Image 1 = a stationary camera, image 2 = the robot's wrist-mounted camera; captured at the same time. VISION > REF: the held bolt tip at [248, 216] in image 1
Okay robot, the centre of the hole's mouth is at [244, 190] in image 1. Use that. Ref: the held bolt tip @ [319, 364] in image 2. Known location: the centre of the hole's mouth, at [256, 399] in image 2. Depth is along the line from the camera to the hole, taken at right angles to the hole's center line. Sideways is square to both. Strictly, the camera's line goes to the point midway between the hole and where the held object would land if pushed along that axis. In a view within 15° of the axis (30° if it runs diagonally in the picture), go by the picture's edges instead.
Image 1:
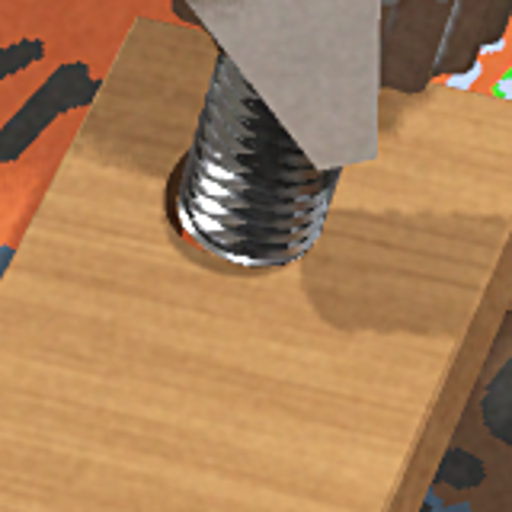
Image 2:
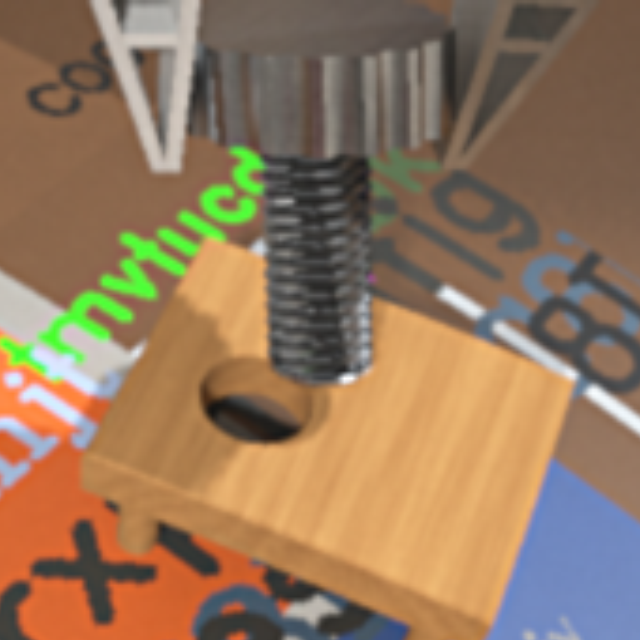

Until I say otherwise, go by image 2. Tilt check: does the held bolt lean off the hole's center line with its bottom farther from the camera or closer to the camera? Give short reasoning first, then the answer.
If it were straight, the held bolt would be seen about 42° from end-on
It's seen about 62° from end-on
Its back end leans 62 - 42 = 20° farther from the camera, so its bottom points closer to the camera
=> Closer
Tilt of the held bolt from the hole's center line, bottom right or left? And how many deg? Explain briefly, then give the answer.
Bottom at [319, 364]
30 mm back along its center line: [313, 110]
If it were straight, that would be at [362, 168]
The difference has a component of 58.5 px left
At about 10.19 px/mm, that's 58.5 / 10.19 = 5.7 mm
Its back end leans asin(5.7 / 30) = 11° that way, so its bottom points right
=> Right, 11 degrees
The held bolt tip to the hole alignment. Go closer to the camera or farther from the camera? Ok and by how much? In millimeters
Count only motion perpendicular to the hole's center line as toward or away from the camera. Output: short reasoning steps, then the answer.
Image 2: bottom at [319, 364], hole at [256, 399]
Image 1: bottom at [248, 216], hole at [244, 190]
Let g be the gap along the axis, d the offset away from image 2's camera, and s the offset to the right in image 2
s ≈ 6.2 mm
In image 2 it looks 5.4 mm out along the axis: 0.64 g + 0.77 d - 0.02 s = 5.4
In image 1 it looks -2.1 mm out along the axis: 0.6 g - 0.35 d - 0.72 s = -2.1
Solving: g = 5.5 mm, d = 2.6 mm
=> Closer, 2.6 mm
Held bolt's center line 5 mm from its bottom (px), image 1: [261, 175]
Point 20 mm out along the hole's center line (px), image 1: [197, 44]
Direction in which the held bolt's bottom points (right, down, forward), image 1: [-0.34, 0.66, 0.68]
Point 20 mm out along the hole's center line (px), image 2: [277, 279]
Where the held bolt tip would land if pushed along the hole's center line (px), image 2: [312, 394]
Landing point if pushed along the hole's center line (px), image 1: [260, 254]
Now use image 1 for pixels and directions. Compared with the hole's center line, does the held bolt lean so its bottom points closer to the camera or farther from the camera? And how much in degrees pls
Closer, 1 degree
